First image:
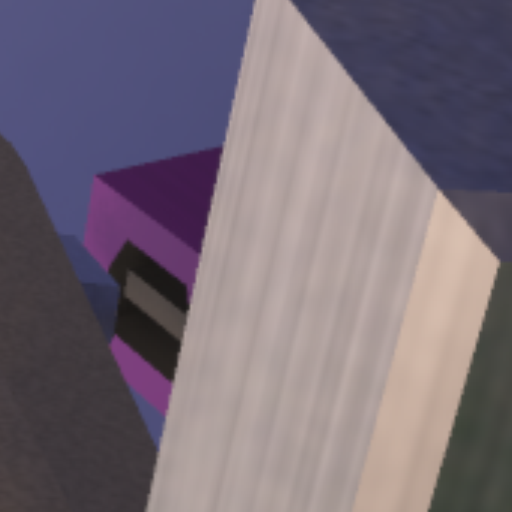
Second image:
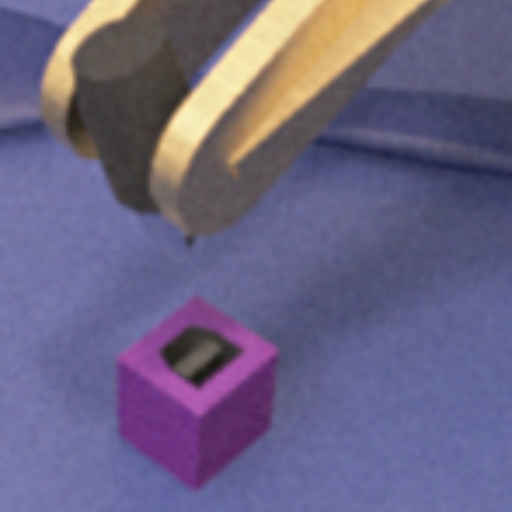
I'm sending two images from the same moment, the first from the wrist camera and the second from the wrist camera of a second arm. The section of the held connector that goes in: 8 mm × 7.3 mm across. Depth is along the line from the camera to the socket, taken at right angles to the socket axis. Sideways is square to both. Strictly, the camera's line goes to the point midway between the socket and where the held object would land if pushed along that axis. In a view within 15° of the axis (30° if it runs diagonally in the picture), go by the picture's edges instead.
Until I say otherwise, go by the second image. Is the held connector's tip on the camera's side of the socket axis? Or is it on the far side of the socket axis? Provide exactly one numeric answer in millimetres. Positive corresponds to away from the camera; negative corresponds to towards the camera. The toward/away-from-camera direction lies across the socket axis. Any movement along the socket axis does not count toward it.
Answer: 6.7
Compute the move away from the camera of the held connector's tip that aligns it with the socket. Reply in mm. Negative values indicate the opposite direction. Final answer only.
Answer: -6.7
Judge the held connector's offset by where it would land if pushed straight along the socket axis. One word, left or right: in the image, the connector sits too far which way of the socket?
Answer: left
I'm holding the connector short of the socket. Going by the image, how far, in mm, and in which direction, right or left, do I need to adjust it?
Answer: 1.4 mm, right
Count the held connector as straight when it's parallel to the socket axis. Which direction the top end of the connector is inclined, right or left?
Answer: It is inclined to the left.
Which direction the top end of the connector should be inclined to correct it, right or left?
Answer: It should be inclined to the right.
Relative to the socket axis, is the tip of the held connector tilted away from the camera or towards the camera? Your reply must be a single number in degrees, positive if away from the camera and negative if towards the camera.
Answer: -2
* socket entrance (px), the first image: (148, 309)
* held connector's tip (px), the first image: (80, 308)
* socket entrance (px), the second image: (197, 353)
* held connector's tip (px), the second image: (190, 254)
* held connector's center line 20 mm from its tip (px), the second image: (145, 127)
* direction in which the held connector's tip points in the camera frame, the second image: [0.32, 0.61, 0.73]
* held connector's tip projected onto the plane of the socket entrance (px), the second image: (188, 312)
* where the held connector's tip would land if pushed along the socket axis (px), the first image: (202, 276)
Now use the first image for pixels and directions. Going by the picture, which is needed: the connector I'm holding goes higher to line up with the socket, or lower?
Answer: lower
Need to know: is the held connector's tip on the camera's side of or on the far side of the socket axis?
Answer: camera's side
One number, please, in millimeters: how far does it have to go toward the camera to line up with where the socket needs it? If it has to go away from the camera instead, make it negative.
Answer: -6.7 mm
